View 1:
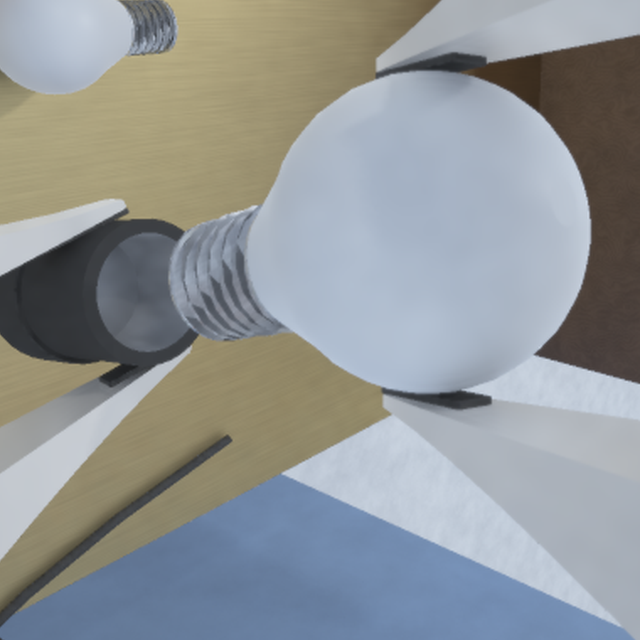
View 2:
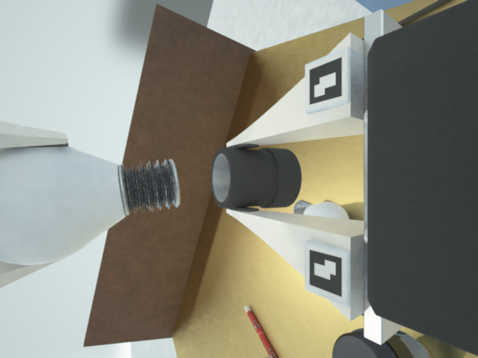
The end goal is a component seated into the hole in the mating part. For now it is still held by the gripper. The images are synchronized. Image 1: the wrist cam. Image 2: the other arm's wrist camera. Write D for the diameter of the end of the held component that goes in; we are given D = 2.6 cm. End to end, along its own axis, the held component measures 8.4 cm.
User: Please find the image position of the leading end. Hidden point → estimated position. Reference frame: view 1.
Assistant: [217, 282]

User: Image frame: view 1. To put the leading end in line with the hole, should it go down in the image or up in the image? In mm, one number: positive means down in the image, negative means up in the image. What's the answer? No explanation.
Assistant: 2.6

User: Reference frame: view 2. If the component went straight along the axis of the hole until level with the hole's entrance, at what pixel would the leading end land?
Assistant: [220, 182]

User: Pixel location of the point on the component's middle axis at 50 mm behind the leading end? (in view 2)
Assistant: [64, 198]

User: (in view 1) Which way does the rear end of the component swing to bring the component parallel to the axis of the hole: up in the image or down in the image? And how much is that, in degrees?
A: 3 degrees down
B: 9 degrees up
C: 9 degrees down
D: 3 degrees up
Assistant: C

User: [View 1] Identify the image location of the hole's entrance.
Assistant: [151, 292]

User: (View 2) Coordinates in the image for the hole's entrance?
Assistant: [220, 177]

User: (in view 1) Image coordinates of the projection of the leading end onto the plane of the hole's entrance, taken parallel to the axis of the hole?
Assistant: [149, 280]

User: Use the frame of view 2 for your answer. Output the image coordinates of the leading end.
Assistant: [175, 182]

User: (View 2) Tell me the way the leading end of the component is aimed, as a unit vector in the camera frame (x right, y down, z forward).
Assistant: [0.92, -0.14, 0.36]

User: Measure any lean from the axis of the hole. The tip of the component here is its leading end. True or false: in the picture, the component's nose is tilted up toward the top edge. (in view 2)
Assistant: True

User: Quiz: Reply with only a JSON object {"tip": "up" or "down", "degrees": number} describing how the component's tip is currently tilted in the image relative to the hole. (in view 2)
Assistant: {"tip": "up", "degrees": 8}
